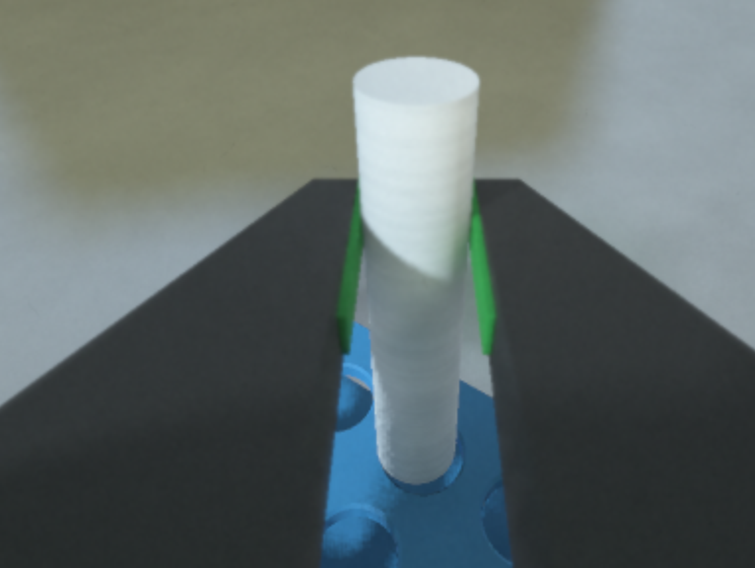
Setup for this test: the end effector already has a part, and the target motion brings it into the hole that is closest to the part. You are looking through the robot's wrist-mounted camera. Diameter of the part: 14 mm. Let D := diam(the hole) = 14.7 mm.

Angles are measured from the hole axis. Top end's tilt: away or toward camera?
away
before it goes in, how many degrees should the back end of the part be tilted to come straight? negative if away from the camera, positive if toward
+3°
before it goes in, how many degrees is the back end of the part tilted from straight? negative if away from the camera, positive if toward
-3°
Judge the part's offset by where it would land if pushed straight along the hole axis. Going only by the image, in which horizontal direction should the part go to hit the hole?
Rightward
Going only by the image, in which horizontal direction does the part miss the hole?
Leftward
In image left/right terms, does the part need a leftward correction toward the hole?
No
